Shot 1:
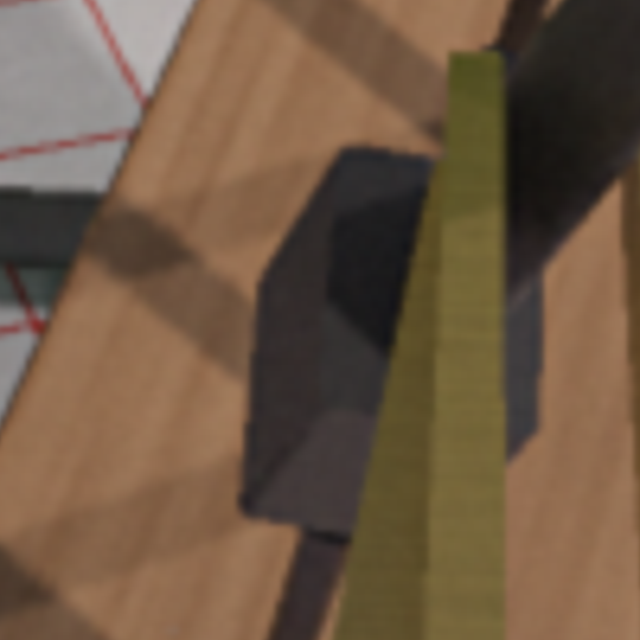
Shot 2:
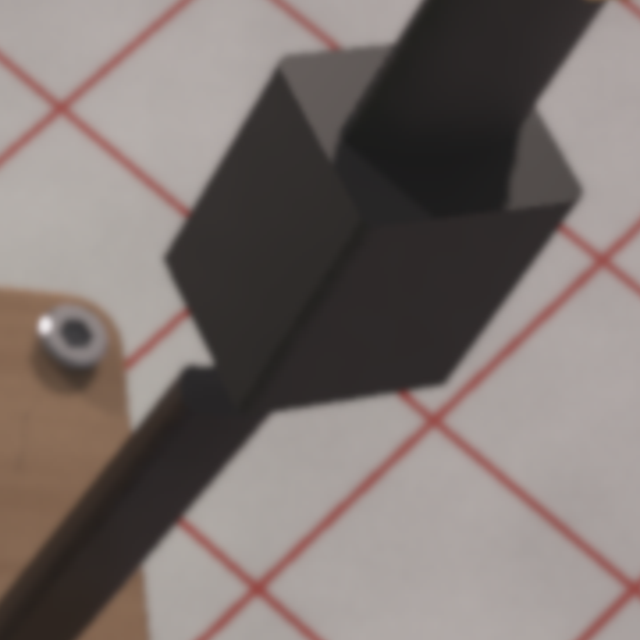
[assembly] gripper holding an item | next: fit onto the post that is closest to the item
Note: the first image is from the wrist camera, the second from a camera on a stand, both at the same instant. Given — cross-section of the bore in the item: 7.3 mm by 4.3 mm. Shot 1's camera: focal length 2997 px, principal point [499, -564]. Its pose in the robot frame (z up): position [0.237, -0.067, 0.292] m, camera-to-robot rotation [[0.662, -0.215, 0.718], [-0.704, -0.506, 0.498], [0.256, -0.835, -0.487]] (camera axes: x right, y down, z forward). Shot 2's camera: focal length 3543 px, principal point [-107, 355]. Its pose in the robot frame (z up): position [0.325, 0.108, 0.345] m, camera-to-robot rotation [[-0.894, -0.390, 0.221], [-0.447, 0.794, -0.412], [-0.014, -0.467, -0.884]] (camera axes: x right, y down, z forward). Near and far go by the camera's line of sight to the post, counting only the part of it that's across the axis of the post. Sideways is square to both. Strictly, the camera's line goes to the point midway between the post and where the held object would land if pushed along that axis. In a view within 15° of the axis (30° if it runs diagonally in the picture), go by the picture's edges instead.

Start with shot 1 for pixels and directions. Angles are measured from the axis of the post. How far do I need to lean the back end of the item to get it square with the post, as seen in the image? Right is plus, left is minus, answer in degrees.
-8°

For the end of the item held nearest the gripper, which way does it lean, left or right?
right

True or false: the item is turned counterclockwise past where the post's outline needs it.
True

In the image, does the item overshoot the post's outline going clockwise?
No.

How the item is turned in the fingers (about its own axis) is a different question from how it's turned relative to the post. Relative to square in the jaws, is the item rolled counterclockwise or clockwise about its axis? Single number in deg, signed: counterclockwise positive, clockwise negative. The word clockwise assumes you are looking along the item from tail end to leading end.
-1

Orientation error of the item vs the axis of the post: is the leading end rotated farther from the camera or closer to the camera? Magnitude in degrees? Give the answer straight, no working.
farther, 1°

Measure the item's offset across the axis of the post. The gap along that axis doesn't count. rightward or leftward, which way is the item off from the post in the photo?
leftward

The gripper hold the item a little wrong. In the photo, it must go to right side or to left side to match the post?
Right side
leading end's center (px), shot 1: [347, 405]
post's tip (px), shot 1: [341, 494]
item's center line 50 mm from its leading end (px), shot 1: [613, 53]
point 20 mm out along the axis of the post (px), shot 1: [386, 360]
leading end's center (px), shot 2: [304, 321]
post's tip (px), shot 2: [227, 391]
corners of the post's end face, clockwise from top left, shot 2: [177, 361], [271, 371], [277, 421], [182, 411]
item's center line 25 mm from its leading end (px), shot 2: [472, 65]
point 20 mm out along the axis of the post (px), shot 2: [349, 244]
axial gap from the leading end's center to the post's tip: 12.5 mm
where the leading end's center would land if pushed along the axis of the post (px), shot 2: [230, 410]
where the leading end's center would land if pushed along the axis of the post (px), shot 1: [321, 486]

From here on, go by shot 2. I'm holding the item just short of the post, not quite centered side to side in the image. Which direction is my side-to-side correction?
Leftward.

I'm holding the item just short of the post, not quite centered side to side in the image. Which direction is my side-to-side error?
Rightward.

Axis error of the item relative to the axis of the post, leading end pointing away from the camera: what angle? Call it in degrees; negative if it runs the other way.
-7
